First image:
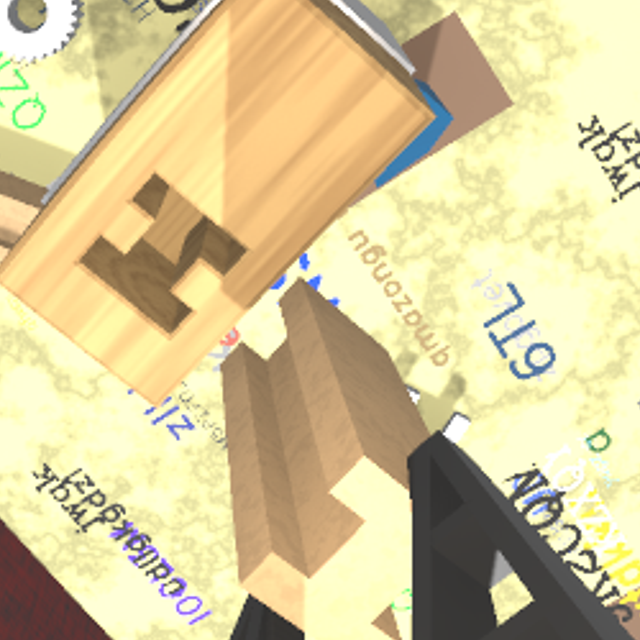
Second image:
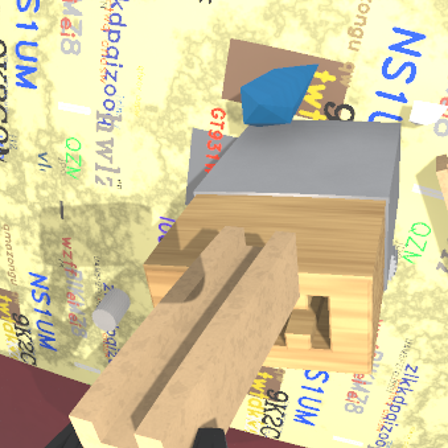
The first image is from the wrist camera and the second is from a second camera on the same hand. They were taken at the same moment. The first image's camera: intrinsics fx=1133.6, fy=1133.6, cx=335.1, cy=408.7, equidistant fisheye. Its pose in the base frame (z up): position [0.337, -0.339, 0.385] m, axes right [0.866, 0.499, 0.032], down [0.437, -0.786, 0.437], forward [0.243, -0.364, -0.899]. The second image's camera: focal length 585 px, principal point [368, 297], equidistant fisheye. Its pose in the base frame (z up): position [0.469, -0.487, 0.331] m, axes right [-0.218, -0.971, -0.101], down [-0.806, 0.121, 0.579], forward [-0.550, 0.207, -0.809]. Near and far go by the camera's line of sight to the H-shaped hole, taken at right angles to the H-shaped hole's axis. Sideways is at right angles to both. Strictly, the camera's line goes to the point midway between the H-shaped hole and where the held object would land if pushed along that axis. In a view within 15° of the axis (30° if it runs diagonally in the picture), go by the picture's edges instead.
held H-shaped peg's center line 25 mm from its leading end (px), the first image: [317, 402]
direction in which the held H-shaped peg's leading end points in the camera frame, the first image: [-0.12, -0.37, 0.92]
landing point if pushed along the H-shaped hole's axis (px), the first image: [303, 336]

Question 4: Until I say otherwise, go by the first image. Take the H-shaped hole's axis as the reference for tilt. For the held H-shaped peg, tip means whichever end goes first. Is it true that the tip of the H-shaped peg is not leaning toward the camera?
Yes

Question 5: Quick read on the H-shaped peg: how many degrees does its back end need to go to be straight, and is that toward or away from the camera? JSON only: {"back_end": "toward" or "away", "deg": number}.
{"back_end": "away", "deg": 5}

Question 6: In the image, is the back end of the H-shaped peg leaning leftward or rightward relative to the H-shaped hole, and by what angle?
Rightward, 4°
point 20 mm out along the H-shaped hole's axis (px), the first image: [150, 290]

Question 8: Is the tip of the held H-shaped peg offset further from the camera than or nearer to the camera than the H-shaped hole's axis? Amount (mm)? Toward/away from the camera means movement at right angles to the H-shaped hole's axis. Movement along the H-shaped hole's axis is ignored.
further, 12.9 mm
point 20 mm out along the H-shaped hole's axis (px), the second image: [284, 358]
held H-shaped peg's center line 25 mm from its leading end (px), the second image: [232, 305]
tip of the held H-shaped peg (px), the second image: [262, 261]
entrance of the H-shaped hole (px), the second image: [295, 323]
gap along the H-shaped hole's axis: 11.1 mm
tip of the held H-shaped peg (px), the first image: [304, 357]
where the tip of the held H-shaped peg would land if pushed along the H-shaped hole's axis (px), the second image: [271, 244]
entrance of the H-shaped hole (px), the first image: [161, 256]
